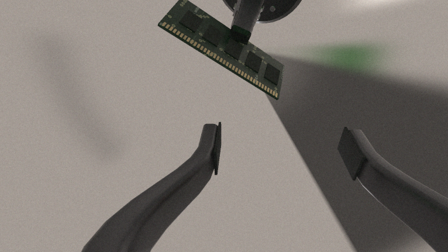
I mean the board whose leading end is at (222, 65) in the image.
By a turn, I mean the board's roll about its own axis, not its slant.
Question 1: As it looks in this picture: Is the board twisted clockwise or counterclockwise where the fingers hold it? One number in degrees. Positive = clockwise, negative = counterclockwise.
9
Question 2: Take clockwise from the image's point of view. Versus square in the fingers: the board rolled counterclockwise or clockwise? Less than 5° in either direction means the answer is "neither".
Clockwise
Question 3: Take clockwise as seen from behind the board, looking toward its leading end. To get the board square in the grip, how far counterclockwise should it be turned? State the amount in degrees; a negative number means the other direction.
-9
